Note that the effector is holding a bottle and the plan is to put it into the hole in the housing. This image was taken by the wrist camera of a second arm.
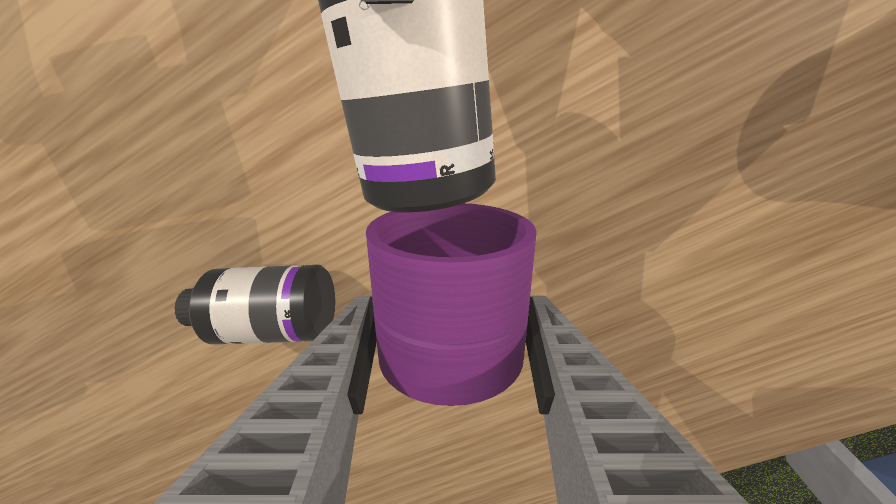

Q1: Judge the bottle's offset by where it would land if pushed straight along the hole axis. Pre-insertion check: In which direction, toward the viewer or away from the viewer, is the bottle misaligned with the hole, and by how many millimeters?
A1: Away from the viewer, 8.0 mm
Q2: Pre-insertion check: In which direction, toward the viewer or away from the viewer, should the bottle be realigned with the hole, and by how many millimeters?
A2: Toward the viewer, 8.0 mm
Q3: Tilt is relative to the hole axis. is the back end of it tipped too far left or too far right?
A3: left
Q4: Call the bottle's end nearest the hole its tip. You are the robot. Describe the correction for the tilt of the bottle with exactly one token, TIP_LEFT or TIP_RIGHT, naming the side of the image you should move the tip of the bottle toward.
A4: TIP_LEFT
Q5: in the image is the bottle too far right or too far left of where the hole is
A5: too far left
